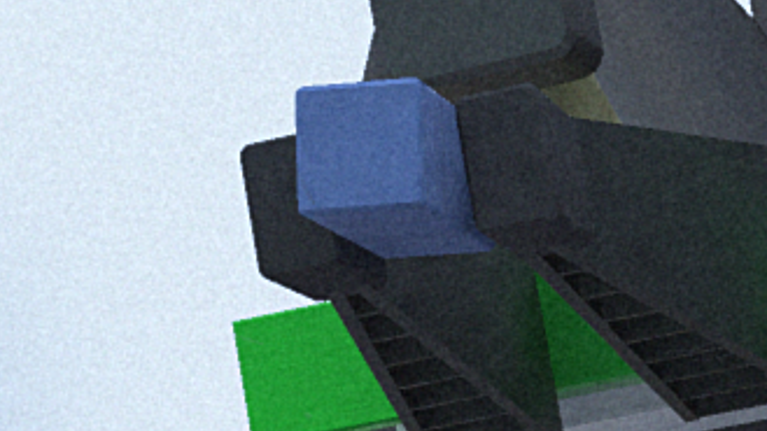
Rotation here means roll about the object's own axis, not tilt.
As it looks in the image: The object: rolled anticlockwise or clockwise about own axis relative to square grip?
clockwise

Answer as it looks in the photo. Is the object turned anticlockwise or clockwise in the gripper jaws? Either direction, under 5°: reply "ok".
clockwise

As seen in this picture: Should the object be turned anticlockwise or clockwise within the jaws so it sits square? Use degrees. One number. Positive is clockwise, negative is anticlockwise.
-8

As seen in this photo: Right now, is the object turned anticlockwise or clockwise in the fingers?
clockwise
